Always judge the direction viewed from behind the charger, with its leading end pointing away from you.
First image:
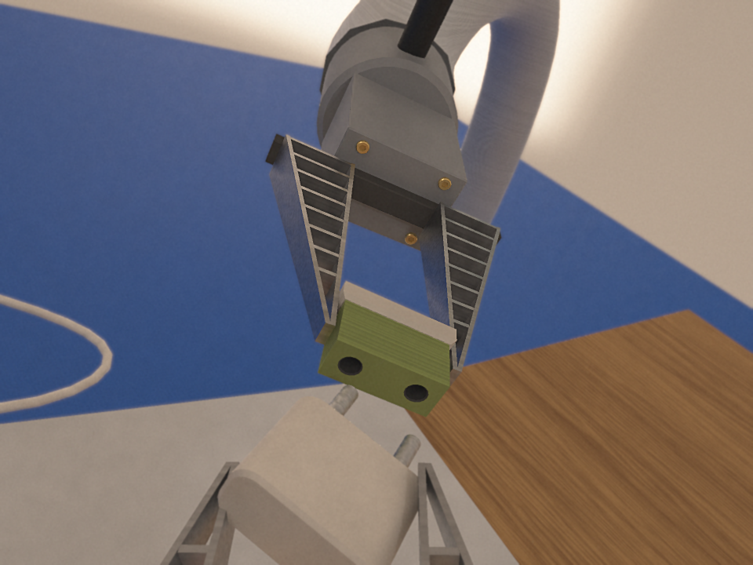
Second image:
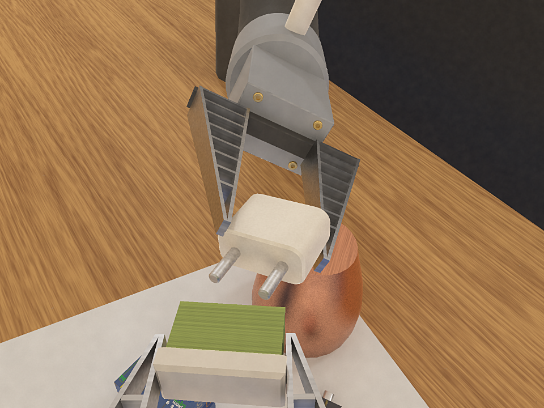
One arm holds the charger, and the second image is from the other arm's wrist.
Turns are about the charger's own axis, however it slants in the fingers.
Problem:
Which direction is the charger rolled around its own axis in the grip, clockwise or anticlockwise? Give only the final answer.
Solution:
clockwise
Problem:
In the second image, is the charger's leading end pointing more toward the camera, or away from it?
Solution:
toward
